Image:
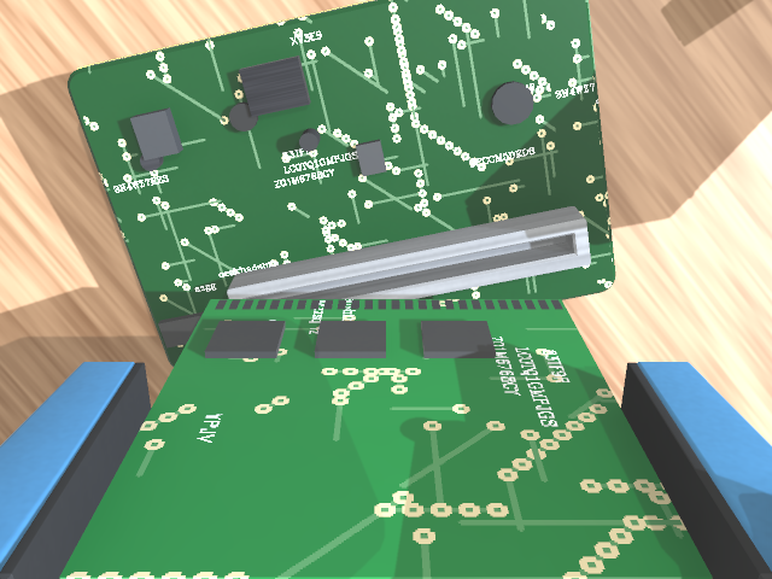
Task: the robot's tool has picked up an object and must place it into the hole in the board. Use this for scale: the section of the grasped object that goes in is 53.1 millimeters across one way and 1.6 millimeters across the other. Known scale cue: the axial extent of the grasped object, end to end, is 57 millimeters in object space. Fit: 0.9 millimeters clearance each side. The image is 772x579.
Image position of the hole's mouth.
[407, 277]
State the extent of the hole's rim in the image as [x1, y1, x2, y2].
[244, 234, 575, 317]
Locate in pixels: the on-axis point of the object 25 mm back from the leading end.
[385, 387]
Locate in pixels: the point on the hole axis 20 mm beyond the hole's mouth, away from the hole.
[411, 331]
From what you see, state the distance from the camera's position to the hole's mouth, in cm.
12.2 cm
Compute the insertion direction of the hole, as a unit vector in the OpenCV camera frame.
[0.00, -0.39, 0.92]
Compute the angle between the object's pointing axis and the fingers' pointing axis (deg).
0
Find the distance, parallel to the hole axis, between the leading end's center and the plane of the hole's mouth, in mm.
10 mm
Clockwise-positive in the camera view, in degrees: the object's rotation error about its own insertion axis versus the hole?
12°
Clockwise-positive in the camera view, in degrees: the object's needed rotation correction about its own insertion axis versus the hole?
-12°
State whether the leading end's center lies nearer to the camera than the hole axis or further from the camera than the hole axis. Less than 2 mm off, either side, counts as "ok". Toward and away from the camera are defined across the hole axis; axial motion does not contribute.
ok
